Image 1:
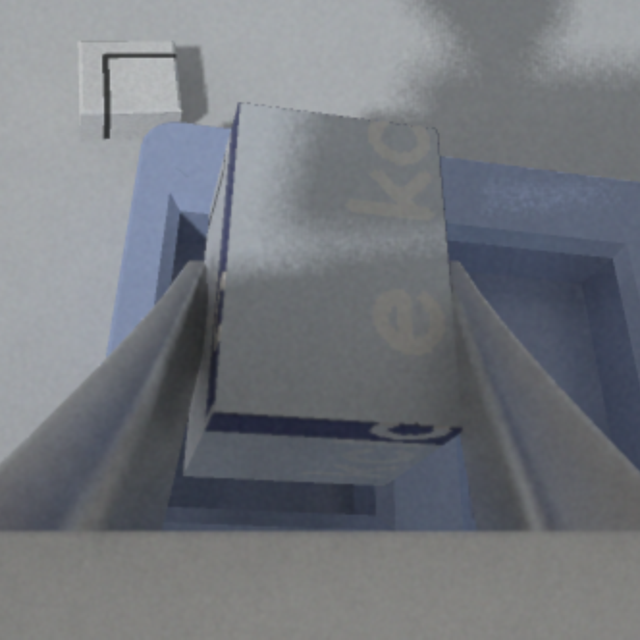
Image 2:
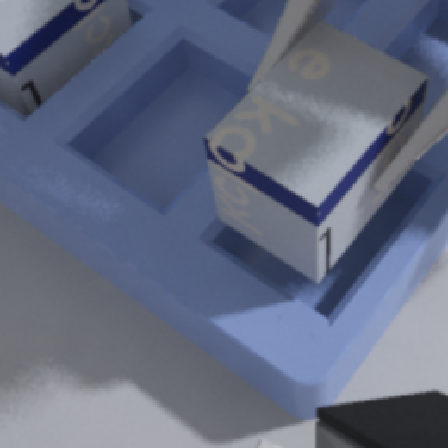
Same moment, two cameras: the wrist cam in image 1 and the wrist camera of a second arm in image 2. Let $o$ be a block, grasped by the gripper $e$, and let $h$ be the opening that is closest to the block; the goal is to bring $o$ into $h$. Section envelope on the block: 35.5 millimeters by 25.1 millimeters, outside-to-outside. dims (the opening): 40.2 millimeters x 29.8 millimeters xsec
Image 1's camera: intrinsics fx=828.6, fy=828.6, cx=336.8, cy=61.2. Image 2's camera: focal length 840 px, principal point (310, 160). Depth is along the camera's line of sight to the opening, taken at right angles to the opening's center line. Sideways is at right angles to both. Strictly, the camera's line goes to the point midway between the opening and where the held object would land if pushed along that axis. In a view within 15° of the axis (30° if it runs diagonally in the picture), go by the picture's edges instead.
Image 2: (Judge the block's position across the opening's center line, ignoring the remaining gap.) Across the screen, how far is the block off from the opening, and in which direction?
1.3 mm to the left
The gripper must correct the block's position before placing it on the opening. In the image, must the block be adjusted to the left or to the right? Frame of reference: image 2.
To the right
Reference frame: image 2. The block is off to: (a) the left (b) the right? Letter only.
a
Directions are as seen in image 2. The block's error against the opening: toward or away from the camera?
Away
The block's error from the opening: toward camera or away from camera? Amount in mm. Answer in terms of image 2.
Away from camera, 1.0 mm.
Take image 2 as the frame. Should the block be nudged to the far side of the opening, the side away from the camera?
No
